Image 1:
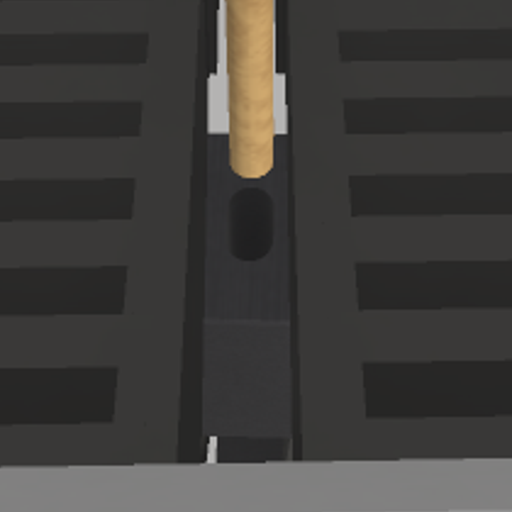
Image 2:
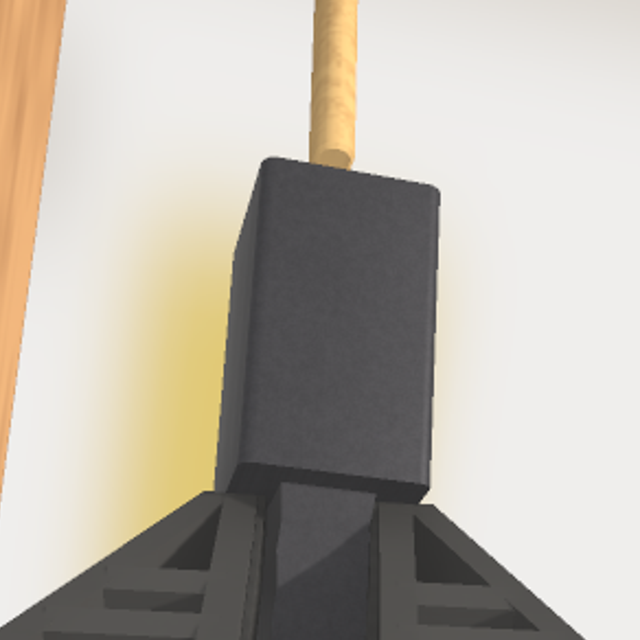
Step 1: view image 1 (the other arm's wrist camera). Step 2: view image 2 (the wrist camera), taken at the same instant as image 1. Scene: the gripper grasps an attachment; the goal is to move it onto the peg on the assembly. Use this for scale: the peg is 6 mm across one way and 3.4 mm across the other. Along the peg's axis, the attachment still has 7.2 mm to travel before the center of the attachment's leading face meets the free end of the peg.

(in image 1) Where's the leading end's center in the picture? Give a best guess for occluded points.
(250, 223)
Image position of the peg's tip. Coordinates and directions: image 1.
(252, 149)
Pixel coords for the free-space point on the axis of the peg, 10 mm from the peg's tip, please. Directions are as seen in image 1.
(253, 223)
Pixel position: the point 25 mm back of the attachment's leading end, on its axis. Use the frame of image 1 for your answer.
(254, 346)
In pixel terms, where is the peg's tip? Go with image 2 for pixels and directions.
(331, 169)
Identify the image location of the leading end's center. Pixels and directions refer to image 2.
(332, 222)
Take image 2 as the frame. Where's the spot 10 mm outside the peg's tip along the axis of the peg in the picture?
(328, 265)
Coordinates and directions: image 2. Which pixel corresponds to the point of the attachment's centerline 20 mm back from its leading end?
(318, 450)
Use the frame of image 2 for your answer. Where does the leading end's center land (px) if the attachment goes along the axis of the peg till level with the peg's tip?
(334, 153)
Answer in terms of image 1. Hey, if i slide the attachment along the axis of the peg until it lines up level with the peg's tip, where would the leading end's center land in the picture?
(249, 170)
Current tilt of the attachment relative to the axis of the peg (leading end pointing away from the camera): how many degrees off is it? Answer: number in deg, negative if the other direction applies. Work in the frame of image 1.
-8
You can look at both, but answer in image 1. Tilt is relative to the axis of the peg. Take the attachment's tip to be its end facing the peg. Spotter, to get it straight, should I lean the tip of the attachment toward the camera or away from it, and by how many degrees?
Away from the camera, 8°
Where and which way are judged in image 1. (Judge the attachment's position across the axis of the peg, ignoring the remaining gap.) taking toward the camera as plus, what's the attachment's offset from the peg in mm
+2.0 mm
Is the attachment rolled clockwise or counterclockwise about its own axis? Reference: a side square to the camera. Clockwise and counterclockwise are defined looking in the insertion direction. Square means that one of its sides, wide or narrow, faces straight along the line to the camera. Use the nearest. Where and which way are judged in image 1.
counterclockwise
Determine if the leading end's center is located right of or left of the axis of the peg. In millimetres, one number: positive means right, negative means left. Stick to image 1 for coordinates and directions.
-0.3
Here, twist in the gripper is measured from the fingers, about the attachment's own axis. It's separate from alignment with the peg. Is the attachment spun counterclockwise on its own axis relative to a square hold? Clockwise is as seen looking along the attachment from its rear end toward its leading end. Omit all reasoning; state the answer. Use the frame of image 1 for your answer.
no
